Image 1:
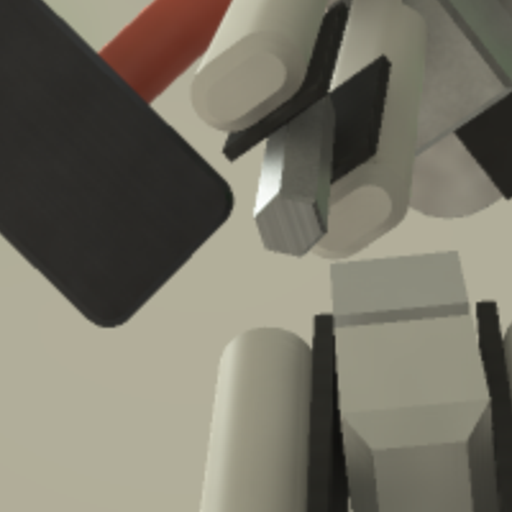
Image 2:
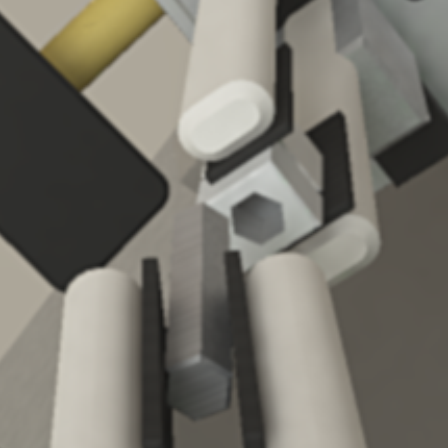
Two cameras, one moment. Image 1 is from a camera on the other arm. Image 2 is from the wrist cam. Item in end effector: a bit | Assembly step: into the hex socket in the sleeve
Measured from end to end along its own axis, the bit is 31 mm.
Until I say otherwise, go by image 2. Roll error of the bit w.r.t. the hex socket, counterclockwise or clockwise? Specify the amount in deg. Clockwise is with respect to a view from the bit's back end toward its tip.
clockwise, 11 degrees
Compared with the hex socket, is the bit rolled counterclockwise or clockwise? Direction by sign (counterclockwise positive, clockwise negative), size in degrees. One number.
-11
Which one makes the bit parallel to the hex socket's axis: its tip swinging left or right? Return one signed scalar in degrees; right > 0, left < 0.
4
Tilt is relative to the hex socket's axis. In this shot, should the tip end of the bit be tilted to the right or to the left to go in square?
It should be tilted to the right.
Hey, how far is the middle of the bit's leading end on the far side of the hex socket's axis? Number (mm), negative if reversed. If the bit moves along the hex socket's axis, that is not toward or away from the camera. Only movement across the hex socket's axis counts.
-5.7
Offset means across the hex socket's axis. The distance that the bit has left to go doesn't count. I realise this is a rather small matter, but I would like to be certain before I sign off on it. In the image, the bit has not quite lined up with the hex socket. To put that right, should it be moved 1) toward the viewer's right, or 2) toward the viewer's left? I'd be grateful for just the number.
1
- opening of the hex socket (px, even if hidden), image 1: (399, 316)
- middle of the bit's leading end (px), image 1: (290, 226)
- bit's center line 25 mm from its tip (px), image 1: (302, 127)
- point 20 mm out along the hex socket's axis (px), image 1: (384, 207)
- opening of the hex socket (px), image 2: (257, 218)
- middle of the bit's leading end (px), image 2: (200, 228)
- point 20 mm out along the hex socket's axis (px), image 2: (249, 298)
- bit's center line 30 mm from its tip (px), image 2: (197, 381)
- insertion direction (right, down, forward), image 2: [0.19, -0.32, 0.93]
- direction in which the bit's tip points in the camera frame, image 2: [0.12, -0.34, 0.93]
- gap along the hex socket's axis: 17.6 mm
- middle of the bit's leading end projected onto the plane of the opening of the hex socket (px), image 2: (212, 165)
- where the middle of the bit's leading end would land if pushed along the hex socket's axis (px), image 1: (292, 323)
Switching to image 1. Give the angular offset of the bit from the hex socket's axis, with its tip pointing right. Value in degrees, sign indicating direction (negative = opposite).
-3
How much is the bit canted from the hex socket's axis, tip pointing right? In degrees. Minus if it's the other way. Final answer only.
-3
